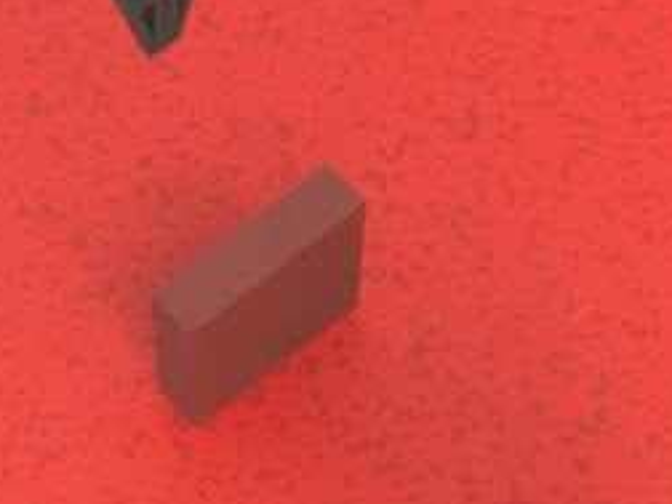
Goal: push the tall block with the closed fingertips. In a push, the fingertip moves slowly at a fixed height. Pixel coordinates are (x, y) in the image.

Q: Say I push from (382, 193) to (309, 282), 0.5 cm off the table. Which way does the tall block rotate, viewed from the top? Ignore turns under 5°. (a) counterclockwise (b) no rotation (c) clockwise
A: b
